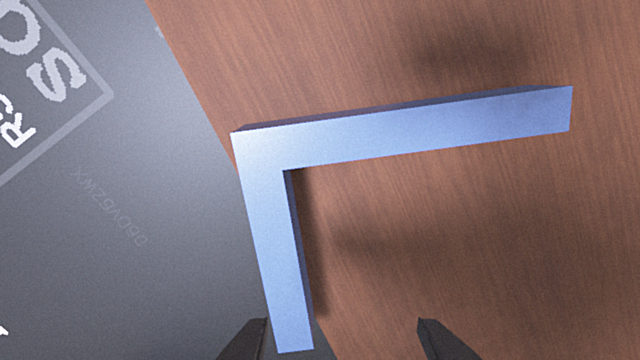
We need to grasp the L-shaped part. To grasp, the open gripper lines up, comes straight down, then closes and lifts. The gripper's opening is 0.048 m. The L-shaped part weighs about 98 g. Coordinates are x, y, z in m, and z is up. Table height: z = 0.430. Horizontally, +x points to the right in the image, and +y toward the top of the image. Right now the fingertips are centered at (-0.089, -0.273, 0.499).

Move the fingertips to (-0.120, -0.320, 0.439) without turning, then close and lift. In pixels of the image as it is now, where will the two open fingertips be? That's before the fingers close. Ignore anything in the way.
(228, 315) and (317, 315)

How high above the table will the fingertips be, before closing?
0.009 m

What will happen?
It's held firmly, and lifts cleanly.

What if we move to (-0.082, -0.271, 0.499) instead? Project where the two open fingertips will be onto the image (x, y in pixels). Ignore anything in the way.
(289, 319) and (438, 319)

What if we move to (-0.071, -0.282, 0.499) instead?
(321, 344) and (466, 344)
